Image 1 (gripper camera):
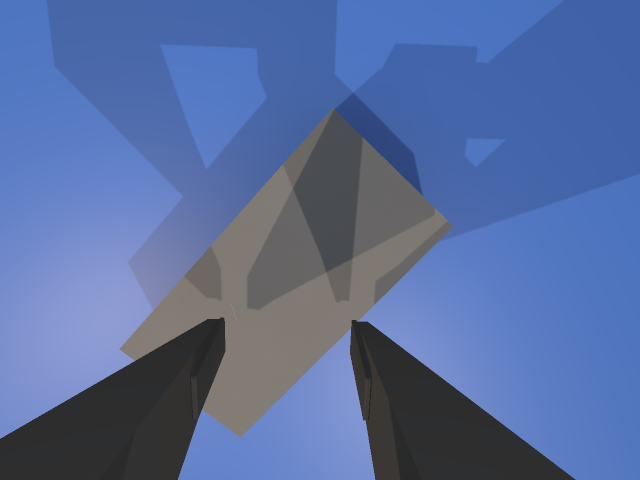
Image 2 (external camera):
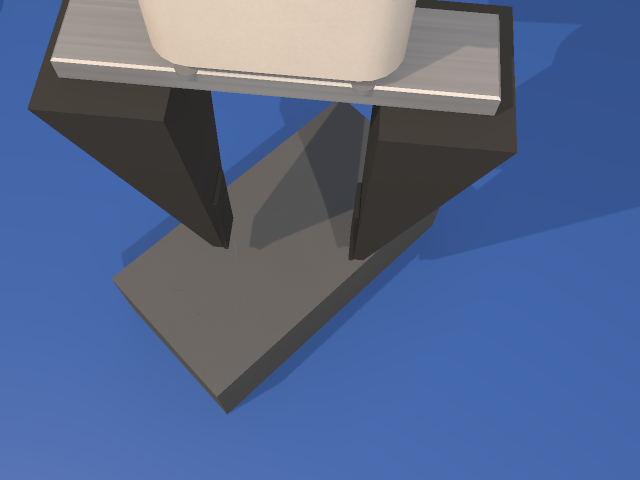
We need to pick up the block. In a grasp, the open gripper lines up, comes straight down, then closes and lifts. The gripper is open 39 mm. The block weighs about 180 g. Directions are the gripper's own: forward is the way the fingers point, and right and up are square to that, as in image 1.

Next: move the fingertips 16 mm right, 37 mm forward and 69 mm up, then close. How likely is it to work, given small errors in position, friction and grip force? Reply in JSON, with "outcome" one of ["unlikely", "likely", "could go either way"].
{"outcome": "unlikely"}

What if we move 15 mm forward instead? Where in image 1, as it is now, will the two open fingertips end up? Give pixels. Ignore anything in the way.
(234, 313) and (346, 315)

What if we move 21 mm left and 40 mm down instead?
(165, 444) and (282, 444)

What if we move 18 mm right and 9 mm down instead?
(282, 360) and (404, 362)

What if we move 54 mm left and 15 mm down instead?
(52, 374) and (177, 376)

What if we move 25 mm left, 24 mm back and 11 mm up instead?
(98, 338) and (260, 340)

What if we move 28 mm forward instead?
(240, 299) and (342, 301)

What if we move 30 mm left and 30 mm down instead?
(136, 416) and (256, 417)

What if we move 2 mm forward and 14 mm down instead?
(227, 370) and (347, 371)
